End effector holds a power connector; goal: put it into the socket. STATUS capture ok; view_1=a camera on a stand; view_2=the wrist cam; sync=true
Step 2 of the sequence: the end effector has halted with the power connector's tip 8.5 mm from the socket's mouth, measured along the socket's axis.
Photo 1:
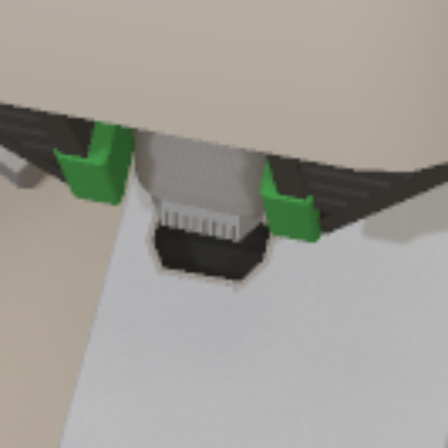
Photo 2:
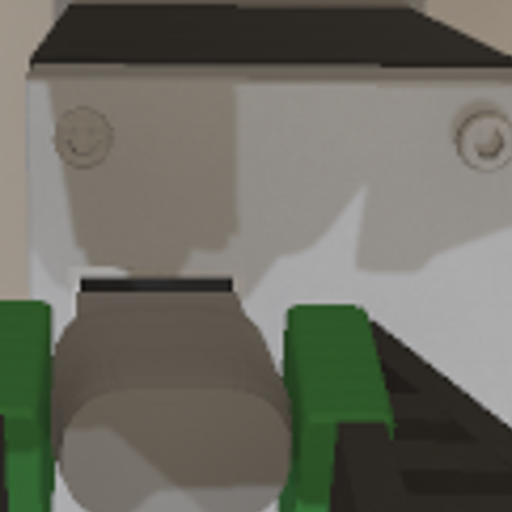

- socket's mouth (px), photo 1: (209, 244)
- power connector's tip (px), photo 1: (208, 204)
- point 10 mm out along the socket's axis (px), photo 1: (206, 205)
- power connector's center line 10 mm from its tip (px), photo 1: (208, 164)
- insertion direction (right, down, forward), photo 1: [0.00, 0.42, 0.91]
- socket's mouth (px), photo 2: (156, 322)
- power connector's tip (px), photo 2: (156, 338)
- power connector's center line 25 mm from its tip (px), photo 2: (173, 439)
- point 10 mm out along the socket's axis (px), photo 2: (156, 354)
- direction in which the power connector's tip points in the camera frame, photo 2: [-0.05, -0.29, 0.95]
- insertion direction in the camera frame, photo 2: [0.00, -0.29, 0.96]
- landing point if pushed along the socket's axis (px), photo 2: (156, 312)
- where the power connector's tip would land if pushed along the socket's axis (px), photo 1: (210, 238)
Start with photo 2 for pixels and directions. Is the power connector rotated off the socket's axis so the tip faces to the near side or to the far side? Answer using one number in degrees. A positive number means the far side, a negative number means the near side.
0
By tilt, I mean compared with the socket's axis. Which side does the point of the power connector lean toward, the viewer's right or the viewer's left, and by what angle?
The viewer's left, 3°
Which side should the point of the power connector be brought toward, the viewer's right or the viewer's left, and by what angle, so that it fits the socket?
The viewer's right, 3°
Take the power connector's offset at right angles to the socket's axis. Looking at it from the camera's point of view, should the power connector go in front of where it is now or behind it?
behind
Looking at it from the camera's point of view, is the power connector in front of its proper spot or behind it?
front
